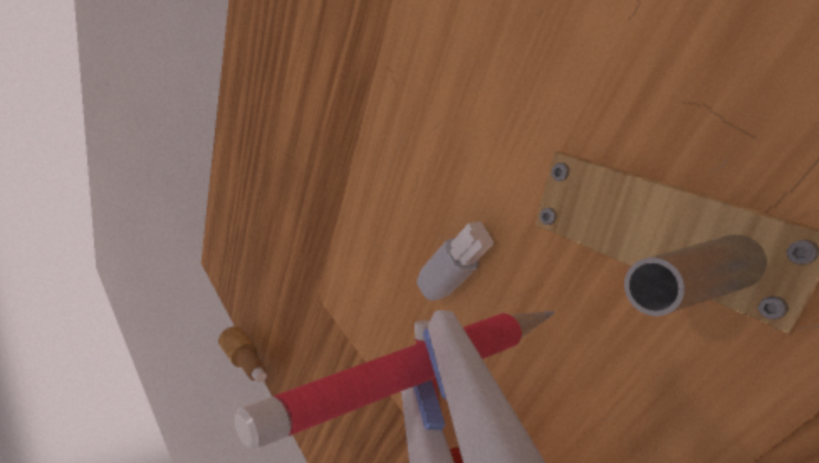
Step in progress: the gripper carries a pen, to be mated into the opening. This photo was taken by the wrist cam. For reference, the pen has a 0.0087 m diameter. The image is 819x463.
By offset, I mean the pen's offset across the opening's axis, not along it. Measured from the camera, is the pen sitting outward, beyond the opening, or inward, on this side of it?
Outward
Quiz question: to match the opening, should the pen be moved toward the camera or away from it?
Toward it
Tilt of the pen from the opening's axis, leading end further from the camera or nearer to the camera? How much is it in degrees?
Further, 4°
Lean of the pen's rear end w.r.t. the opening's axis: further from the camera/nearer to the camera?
Nearer
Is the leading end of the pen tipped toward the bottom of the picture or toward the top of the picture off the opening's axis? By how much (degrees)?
Up, 3°
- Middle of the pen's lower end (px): [553, 312]
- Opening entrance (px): [652, 287]
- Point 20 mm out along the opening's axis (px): [598, 303]
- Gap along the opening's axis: 29.6 mm
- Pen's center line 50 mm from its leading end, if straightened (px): [391, 361]
